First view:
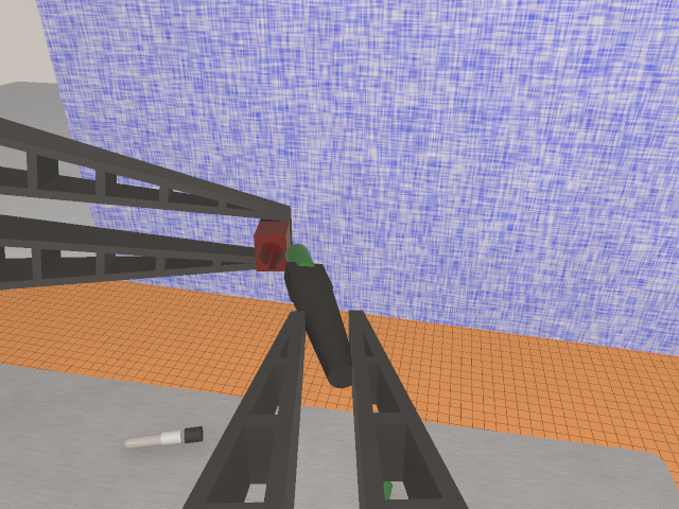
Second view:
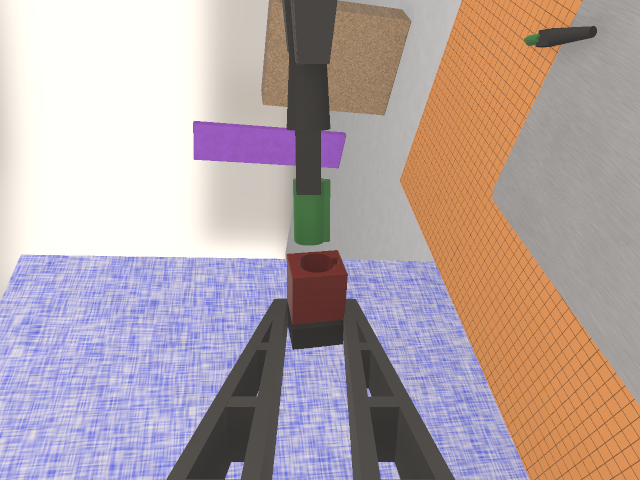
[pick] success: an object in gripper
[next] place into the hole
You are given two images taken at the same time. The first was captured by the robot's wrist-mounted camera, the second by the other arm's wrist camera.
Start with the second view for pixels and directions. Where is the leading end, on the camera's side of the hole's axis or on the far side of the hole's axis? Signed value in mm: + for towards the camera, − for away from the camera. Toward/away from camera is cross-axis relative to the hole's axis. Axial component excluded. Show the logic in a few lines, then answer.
The second view: leading end at [309, 240], hole at [316, 262]
The first view: leading end at [297, 254], hole at [270, 254]
Let g be the gap along the axis, d the offset away from the second view's camera, and s the offset to the right in the second view
s ≈ -2.2 mm
In the second view it looks 6.6 mm out along the axis: 0.83 g + 0.55 d + 0.01 s = 6.6
In the first view it looks 9.8 mm across the axis (right is positive): 0.99 d + 0.14 s = 9.8
Solving: g = 1.2 mm, d = 10.2 mm
Final answer: -10.2
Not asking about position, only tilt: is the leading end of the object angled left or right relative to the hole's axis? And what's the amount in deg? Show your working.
Leading end at [309, 240]
30 mm back along its center line: [308, 141]
If it were straight, that would be at [311, 146]
The difference has a component of 3.2 px left
At about 3.58 px/mm, that's 3.2 / 3.58 = 0.9 mm
Its tail end leans asin(0.9 / 30) = 2° that way, so its leading end points right
Final answer: 2° right
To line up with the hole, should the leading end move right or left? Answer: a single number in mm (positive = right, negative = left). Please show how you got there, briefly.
Leading end at [309, 240], hole at [316, 262]
Gap along the axis ≈ 1.1 mm
Pushed straight in, it lands at [309, 244]
Its miss has a component of 7.3 px left
Scale that way ≈ 3.36 px/mm
Offset = 7.3 / 3.36 = 2.2 mm
Final answer: 2.2
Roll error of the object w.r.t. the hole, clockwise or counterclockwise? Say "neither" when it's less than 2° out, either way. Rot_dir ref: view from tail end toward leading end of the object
Clockwise
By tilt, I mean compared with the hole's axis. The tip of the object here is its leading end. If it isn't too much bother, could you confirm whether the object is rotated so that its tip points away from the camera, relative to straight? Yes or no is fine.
No
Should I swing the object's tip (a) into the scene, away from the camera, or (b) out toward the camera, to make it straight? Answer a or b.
a
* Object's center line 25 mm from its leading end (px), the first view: [307, 282]
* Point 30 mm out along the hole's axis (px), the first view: [260, 289]
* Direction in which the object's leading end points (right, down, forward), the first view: [-0.23, -0.39, 0.89]
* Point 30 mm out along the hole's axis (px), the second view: [319, 164]
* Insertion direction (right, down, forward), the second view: [-0.03, 0.86, 0.51]
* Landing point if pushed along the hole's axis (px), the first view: [297, 253]
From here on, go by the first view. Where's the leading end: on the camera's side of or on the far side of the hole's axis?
Camera's side
